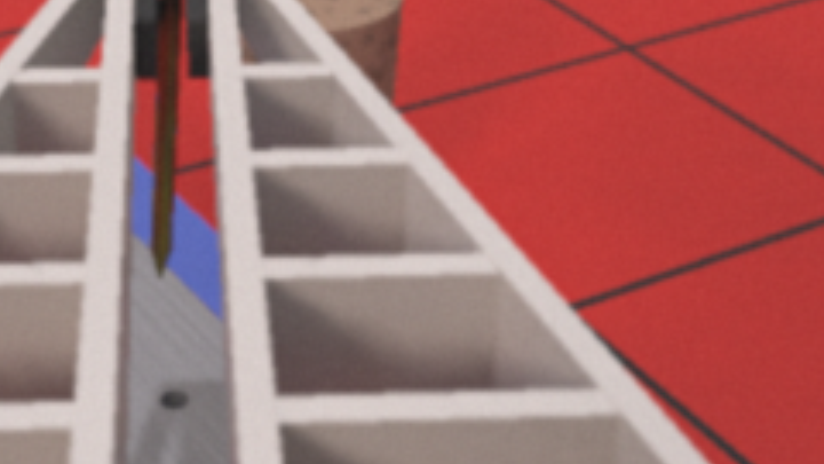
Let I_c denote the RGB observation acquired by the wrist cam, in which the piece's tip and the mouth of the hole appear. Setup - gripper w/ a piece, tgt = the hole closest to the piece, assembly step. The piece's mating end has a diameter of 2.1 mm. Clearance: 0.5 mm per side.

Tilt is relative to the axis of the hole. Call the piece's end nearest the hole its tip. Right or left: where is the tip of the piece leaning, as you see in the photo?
left
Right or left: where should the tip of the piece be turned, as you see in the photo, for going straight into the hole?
right
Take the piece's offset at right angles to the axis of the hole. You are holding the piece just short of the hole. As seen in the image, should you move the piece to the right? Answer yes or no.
Yes
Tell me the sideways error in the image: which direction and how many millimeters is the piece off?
Left, 1.1 mm
